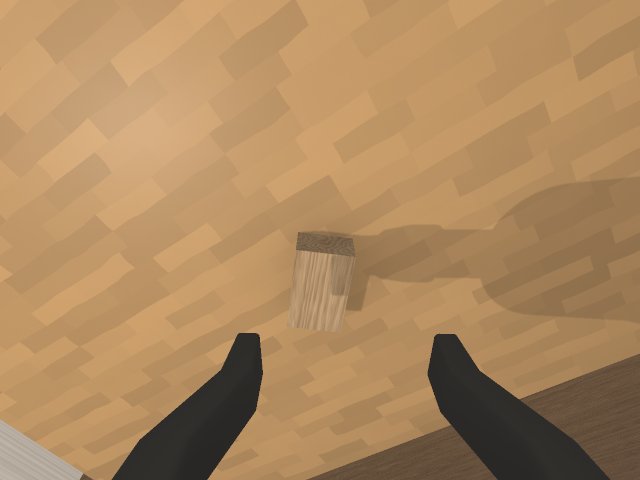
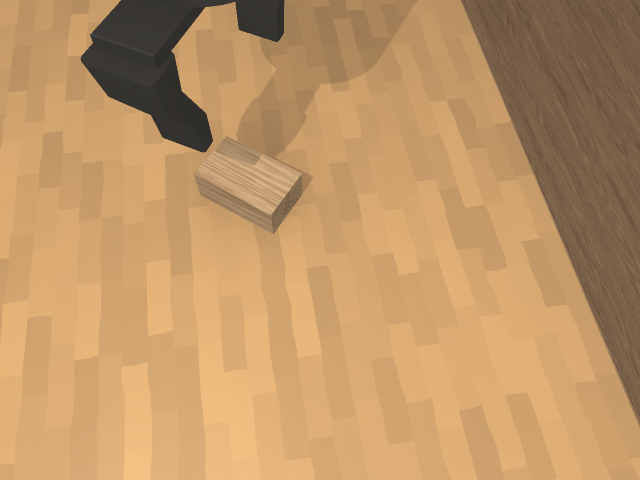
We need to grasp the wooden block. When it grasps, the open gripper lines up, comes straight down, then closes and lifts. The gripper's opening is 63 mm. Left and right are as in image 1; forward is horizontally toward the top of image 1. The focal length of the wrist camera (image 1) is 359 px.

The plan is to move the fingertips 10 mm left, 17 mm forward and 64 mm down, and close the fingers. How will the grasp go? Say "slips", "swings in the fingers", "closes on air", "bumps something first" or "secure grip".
secure grip

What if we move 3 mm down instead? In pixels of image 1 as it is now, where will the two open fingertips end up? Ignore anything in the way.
(262, 349) and (428, 349)

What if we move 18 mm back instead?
(264, 389) and (424, 390)

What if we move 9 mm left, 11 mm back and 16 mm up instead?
(230, 411) and (412, 412)

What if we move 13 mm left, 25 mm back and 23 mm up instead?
(220, 457) and (401, 458)

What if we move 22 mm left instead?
(201, 355) and (371, 355)

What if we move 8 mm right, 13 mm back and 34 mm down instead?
(291, 323) and (425, 323)

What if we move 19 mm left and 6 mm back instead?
(211, 367) and (377, 367)

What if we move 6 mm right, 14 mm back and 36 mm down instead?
(286, 320) and (417, 321)
